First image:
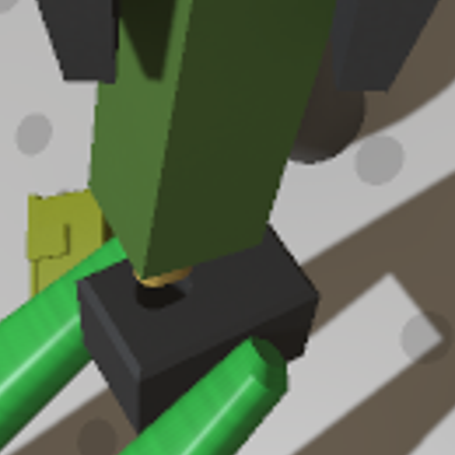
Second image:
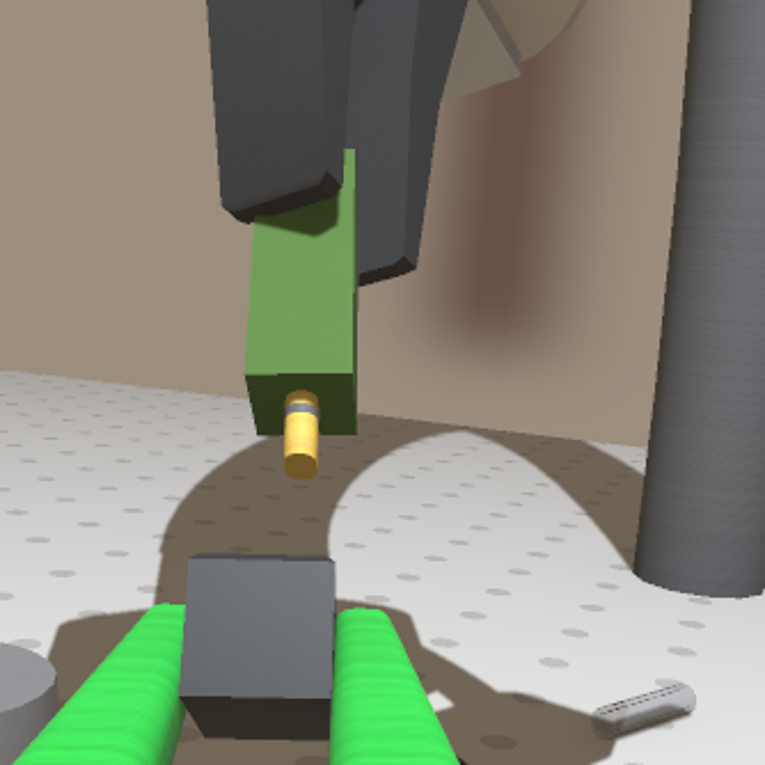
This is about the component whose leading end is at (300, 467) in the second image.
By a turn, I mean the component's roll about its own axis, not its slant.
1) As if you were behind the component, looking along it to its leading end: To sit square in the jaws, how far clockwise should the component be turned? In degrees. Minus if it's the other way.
27.3
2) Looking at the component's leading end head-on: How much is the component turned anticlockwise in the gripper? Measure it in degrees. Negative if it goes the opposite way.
-27.3
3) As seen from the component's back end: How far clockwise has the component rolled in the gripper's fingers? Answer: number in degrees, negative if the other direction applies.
-27.3
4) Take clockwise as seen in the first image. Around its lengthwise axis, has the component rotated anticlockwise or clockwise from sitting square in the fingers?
anticlockwise
